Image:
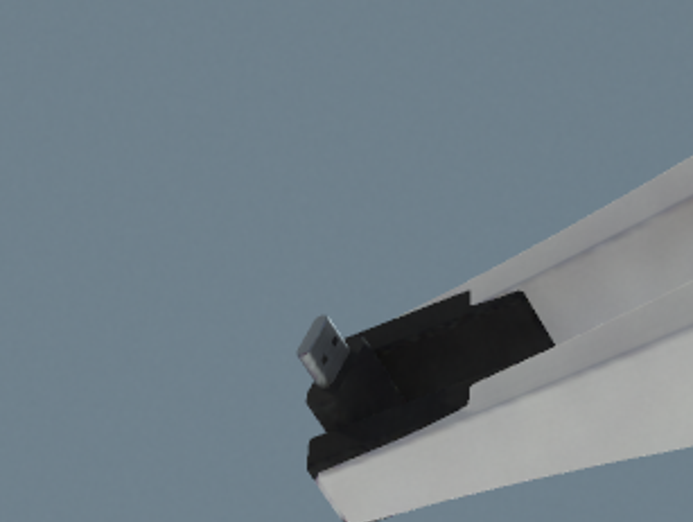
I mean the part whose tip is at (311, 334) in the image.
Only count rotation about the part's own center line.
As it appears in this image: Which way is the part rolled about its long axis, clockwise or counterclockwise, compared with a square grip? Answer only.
clockwise

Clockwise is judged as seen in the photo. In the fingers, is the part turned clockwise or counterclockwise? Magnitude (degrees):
clockwise, 23°

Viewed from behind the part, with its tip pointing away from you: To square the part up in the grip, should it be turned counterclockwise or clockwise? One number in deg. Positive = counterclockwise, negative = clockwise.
-23
